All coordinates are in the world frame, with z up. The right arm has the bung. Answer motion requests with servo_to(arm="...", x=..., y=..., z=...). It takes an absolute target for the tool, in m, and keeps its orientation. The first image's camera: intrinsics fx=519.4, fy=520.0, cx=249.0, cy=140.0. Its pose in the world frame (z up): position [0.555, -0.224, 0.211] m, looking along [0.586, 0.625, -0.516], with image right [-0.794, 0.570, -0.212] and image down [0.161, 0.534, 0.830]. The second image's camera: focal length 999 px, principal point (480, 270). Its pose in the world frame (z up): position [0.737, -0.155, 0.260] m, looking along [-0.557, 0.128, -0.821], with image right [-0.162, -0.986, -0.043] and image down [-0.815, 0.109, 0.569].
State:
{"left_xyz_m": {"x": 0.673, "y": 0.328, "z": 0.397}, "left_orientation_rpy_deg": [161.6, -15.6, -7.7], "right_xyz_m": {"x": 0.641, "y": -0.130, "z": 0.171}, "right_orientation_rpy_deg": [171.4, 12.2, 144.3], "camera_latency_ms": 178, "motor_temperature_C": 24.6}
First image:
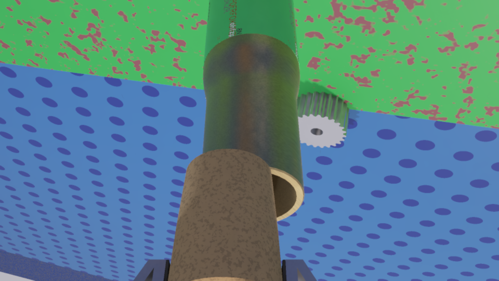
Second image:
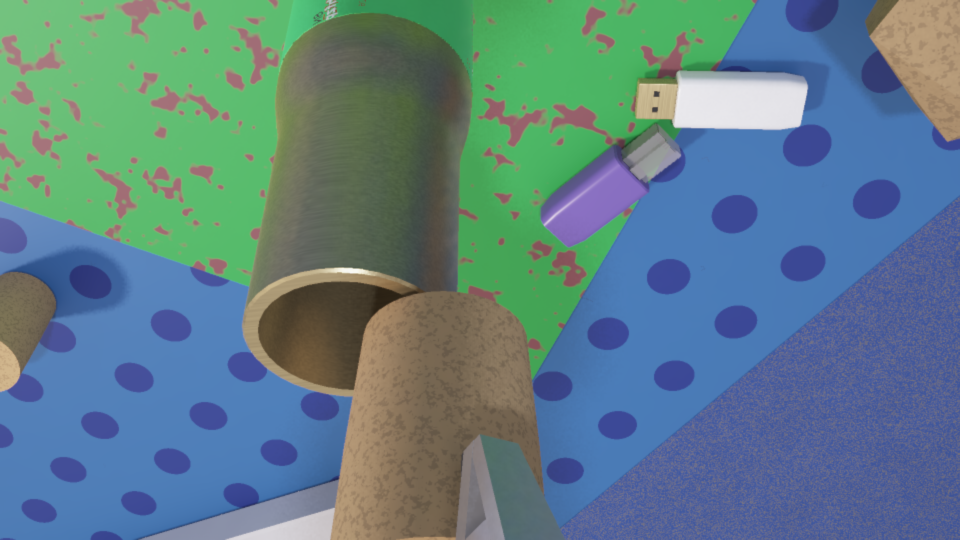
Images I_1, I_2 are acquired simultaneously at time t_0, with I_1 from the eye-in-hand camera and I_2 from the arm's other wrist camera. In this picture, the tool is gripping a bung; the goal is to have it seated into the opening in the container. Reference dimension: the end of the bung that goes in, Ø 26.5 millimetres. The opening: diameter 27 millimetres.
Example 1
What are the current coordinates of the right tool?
{"x": 0.641, "y": -0.130, "z": 0.171}
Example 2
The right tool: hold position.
servo_to(arm="right", x=0.641, y=-0.130, z=0.171)
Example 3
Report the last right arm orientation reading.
[171.4, 12.2, 144.3]
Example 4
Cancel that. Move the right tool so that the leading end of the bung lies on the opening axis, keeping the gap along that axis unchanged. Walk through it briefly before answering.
Now at {"x": 0.641, "y": -0.130, "z": 0.171}
Move by {"x": 0.002, "y": 0.014, "z": 0.000}
x: 0.641 + 0.002 = 0.643
y: -0.130 + 0.014 = -0.116
z: 0.171 + 0.000 = 0.171
Answer: servo_to(arm="right", x=0.643, y=-0.116, z=0.171)
